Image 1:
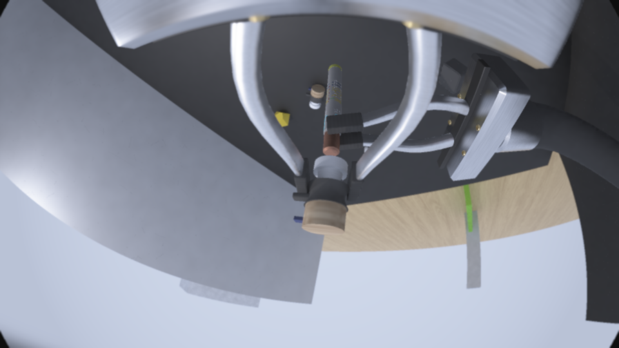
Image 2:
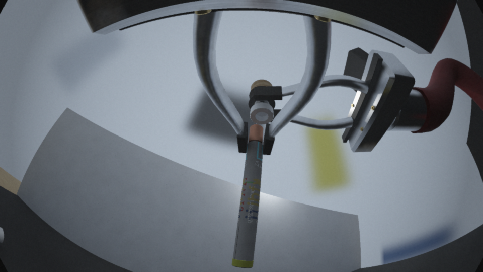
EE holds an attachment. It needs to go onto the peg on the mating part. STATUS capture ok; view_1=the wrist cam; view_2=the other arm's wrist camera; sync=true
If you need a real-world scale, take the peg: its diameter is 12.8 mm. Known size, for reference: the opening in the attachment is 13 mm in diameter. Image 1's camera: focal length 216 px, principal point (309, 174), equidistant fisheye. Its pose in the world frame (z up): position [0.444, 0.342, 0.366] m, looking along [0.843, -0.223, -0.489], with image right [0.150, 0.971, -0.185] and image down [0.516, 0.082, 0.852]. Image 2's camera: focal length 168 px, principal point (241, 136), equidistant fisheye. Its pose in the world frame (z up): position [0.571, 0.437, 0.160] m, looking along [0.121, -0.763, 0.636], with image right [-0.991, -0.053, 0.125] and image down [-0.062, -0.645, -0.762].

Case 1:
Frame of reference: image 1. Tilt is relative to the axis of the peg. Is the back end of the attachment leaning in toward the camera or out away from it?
away
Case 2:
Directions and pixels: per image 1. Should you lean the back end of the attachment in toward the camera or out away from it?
toward
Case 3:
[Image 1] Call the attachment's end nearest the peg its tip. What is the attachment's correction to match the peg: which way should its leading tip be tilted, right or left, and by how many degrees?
Left, 3 degrees
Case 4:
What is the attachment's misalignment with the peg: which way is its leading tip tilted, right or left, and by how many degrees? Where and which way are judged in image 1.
Right, 3 degrees
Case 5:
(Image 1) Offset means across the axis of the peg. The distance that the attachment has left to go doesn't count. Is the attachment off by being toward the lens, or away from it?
Toward the lens, 4.4 mm.
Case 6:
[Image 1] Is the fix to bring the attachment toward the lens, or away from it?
Away from the lens, 4.4 mm.
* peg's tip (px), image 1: (331, 153)
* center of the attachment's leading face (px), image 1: (331, 164)
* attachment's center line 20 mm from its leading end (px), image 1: (328, 189)
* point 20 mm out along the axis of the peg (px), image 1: (329, 175)
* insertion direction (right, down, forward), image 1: [0.10, -0.86, 0.50]
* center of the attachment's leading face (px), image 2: (261, 116)
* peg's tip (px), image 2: (256, 127)
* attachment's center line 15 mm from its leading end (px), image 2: (261, 106)
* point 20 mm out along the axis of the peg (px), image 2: (257, 112)
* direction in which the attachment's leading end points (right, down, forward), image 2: [-0.09, 0.78, -0.62]
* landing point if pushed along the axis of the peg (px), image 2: (261, 127)
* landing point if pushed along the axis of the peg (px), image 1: (332, 149)
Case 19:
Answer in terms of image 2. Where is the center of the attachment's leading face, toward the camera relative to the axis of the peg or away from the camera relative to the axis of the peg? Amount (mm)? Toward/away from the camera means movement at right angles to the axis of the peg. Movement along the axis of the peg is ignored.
toward, 1.2 mm
